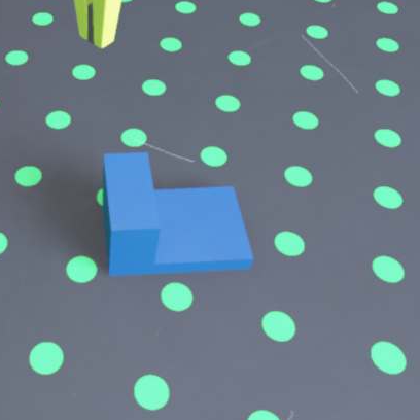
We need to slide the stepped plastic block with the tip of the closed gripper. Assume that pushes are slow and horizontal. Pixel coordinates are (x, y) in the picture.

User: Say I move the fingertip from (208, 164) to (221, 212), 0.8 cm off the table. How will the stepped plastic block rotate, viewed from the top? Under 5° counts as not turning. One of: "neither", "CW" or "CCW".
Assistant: CW

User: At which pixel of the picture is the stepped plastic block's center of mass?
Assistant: (151, 218)

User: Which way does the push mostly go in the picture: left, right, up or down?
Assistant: down
